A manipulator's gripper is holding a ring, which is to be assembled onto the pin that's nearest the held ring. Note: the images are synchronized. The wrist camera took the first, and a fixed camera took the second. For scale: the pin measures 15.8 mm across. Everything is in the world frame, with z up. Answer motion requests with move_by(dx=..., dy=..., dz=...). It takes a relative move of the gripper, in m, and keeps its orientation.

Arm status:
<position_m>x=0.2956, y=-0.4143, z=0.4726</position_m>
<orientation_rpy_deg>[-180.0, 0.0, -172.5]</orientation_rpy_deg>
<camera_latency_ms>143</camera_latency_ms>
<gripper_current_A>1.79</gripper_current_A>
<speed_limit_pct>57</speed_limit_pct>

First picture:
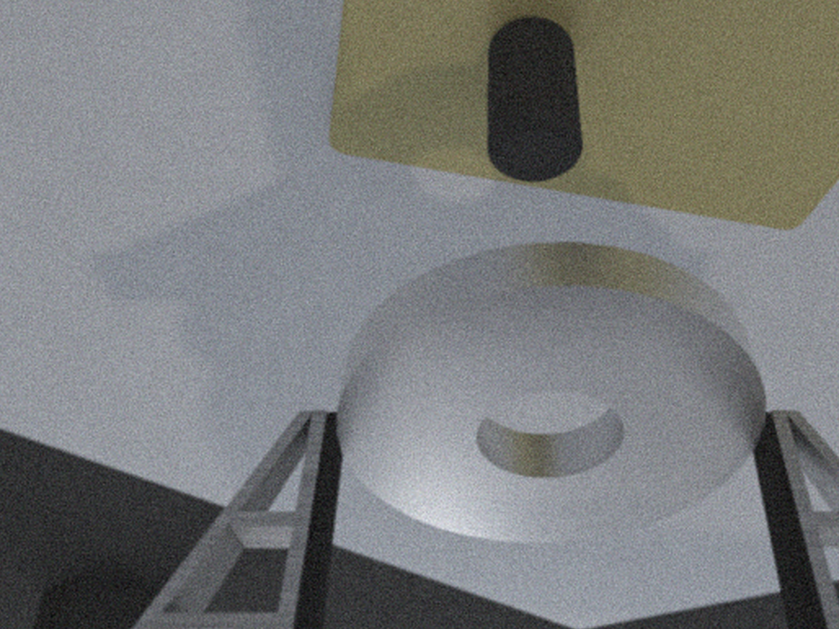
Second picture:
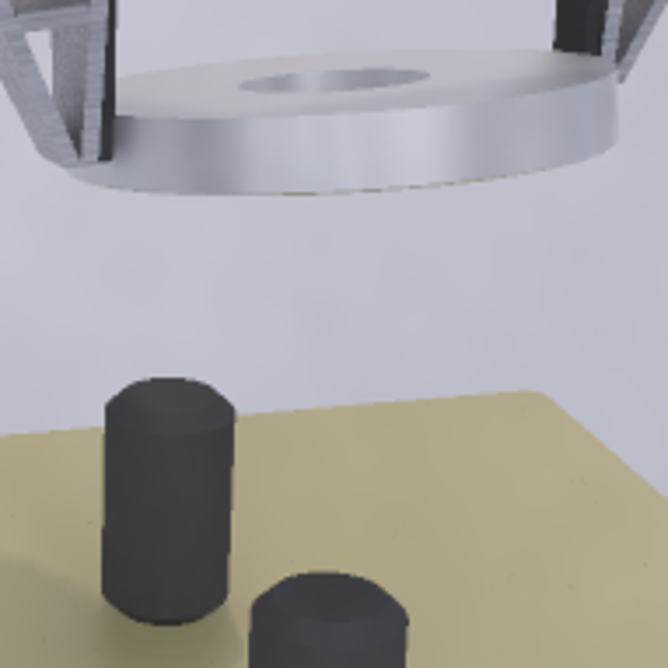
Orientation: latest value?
[-180.0, 0.0, -172.5]
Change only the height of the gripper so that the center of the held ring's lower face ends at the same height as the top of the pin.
move_by(dx=0.0000, dy=0.0000, dz=-0.0455)
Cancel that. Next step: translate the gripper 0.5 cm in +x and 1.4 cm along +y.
move_by(dx=0.0050, dy=0.0140, dz=0.0000)
